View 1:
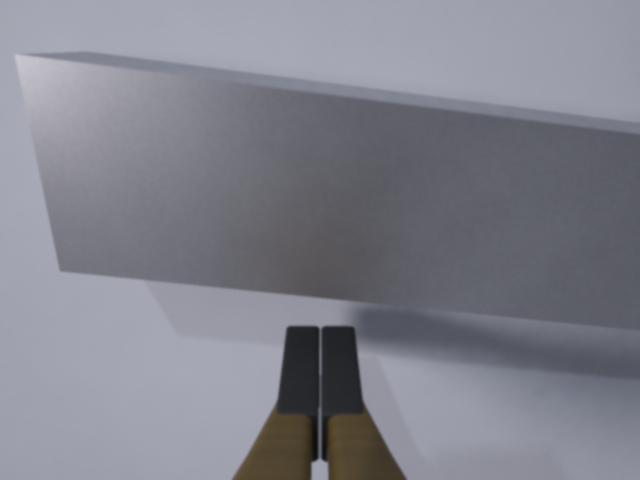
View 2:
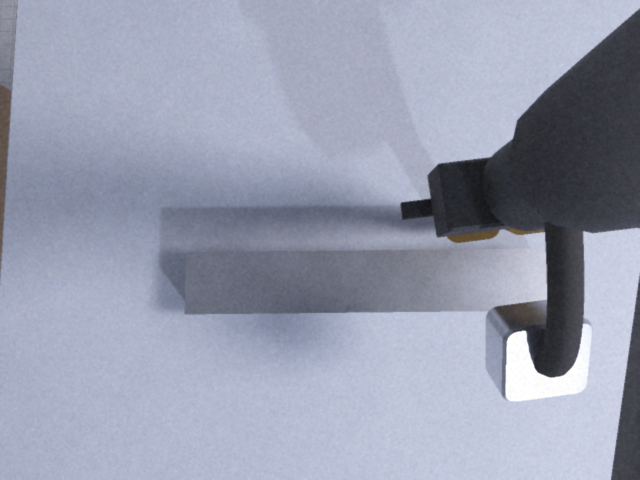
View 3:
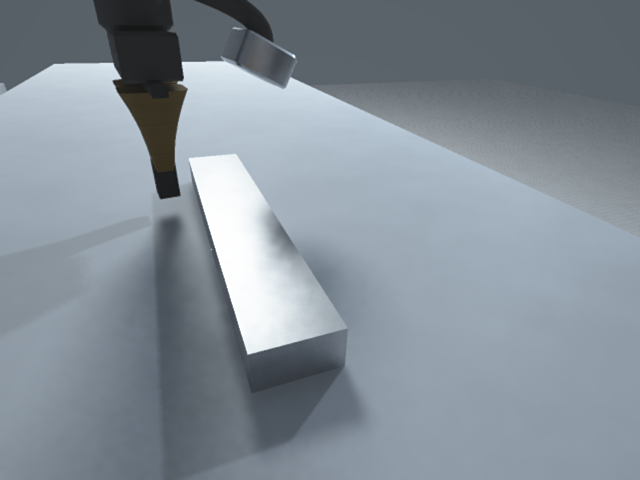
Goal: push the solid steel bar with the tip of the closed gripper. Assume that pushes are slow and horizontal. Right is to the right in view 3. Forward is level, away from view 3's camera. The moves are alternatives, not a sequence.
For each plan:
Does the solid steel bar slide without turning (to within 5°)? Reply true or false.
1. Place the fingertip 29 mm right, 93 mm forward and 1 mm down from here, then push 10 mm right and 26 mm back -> true
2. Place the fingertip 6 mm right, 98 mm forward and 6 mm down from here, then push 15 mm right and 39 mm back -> true
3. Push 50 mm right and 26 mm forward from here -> false
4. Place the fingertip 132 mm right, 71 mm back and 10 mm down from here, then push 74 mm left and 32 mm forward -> true
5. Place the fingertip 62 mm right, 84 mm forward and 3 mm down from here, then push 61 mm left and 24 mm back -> false
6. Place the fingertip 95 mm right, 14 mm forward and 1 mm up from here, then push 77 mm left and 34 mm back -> false
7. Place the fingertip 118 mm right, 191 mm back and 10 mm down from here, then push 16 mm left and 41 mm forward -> true
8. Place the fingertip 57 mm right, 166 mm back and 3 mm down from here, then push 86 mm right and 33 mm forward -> false
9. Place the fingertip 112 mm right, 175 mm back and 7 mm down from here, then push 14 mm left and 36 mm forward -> true
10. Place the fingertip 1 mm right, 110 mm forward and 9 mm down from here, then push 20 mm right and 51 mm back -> true
